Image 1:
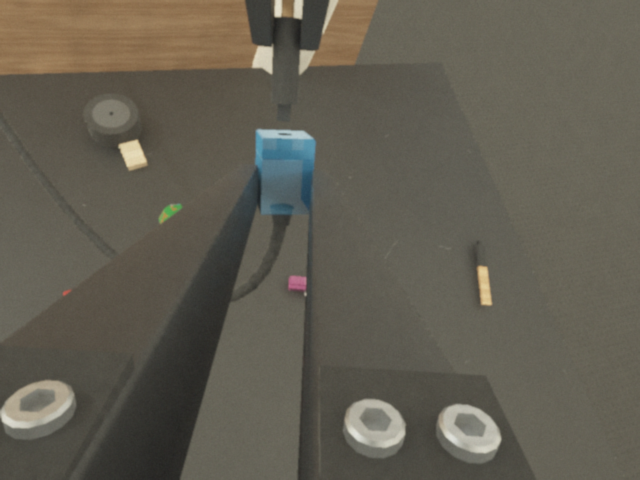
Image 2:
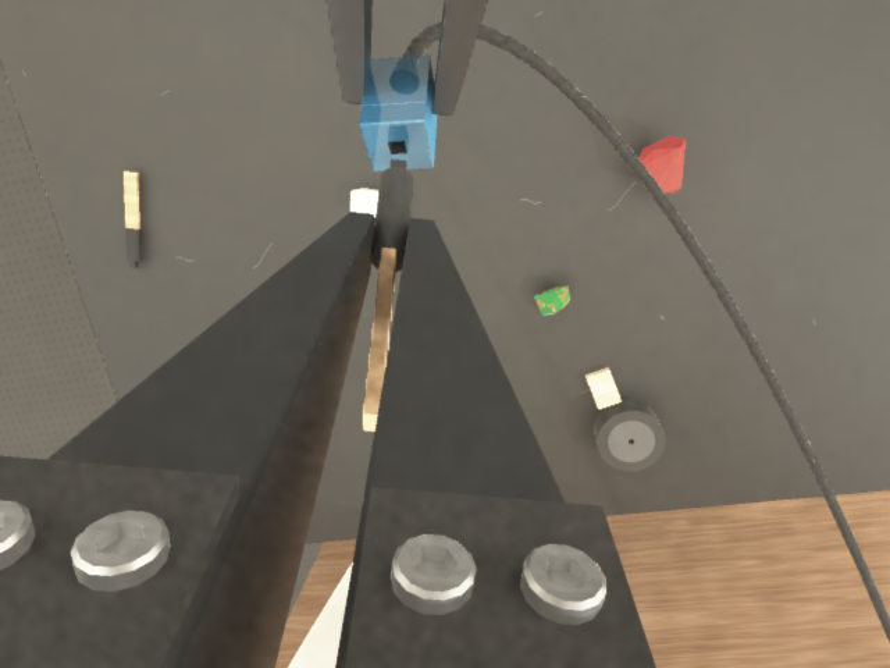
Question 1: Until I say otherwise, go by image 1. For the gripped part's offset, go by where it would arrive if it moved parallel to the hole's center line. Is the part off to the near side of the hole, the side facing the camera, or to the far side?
far
